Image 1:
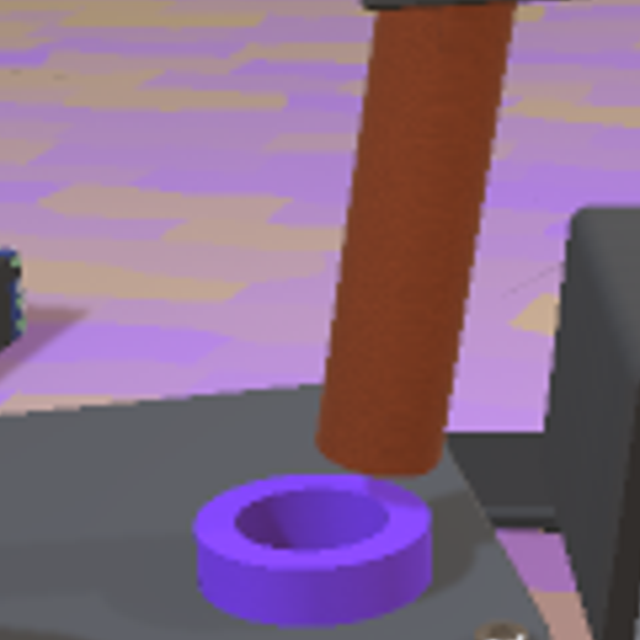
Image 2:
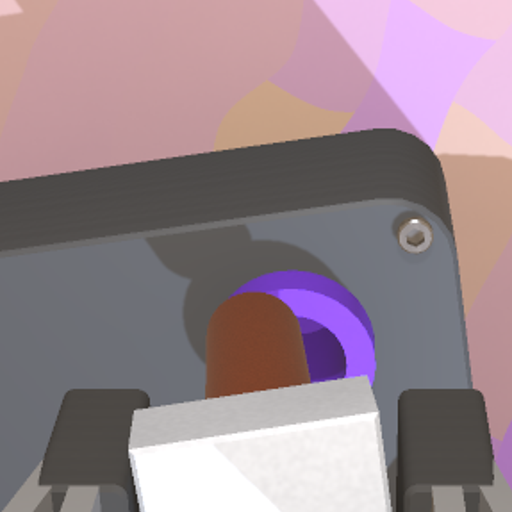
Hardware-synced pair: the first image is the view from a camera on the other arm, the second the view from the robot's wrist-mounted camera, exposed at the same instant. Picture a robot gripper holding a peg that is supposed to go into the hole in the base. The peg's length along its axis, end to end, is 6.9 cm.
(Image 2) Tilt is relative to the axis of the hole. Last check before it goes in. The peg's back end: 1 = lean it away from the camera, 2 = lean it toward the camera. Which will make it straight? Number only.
1
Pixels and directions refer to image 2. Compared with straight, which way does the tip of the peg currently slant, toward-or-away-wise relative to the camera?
Away from the camera
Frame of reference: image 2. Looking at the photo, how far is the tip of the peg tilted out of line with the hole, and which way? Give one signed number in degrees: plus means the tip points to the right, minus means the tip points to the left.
-3.6°
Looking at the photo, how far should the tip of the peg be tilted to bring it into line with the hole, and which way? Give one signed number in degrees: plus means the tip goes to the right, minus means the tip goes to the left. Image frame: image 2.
3.6°
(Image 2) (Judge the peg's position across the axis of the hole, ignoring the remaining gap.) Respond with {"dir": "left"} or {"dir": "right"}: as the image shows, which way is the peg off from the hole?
{"dir": "left"}
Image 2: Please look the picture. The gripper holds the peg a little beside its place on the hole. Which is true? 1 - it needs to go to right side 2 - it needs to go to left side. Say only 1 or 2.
1
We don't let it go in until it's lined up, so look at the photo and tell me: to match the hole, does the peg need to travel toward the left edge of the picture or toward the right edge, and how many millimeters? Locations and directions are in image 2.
Toward the right edge, 5.6 mm
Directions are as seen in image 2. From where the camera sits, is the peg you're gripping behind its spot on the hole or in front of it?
In front
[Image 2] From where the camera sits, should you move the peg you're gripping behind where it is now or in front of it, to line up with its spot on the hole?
Behind
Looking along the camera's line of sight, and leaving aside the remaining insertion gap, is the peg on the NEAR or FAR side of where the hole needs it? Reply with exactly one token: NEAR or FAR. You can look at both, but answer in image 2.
NEAR
